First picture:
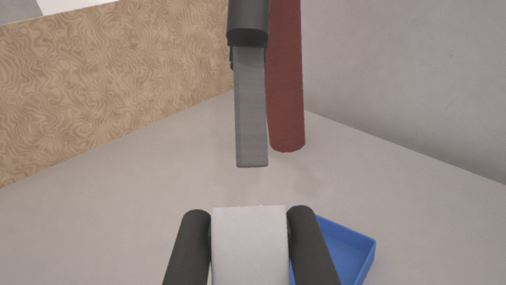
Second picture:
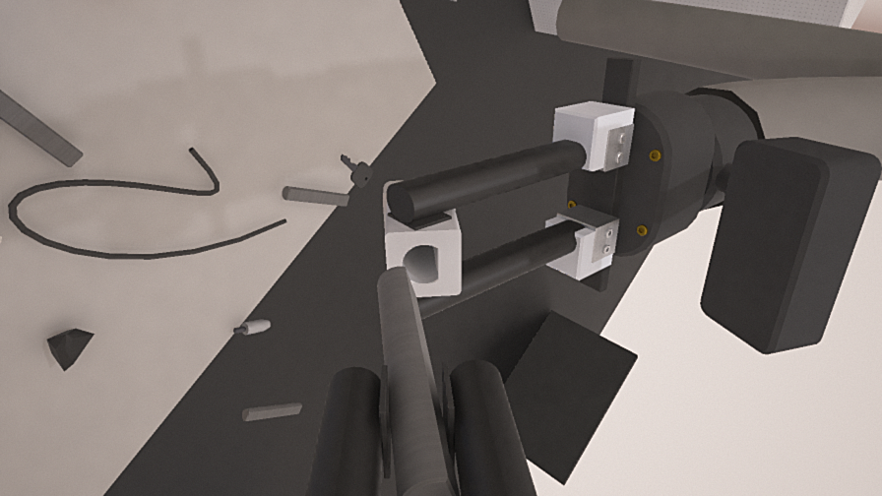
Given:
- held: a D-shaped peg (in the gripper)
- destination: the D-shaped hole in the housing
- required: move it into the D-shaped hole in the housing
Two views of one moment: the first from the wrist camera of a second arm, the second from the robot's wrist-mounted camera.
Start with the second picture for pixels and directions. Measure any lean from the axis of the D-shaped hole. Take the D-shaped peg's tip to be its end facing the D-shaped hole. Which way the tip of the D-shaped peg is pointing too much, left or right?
It points too much to the left.
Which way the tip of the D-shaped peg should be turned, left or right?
It should be turned to the right.
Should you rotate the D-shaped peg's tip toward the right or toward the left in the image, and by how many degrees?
Toward the right, 5°
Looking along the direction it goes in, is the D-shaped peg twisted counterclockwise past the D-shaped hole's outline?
Yes.
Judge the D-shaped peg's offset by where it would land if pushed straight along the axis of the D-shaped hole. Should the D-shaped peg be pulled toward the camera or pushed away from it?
pushed
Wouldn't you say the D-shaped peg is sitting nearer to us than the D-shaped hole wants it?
Yes
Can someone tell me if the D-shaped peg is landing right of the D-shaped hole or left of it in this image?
It's landing left of it.
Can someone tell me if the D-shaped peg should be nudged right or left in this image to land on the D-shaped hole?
It should be nudged right.
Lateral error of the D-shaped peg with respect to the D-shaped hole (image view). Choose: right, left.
Left
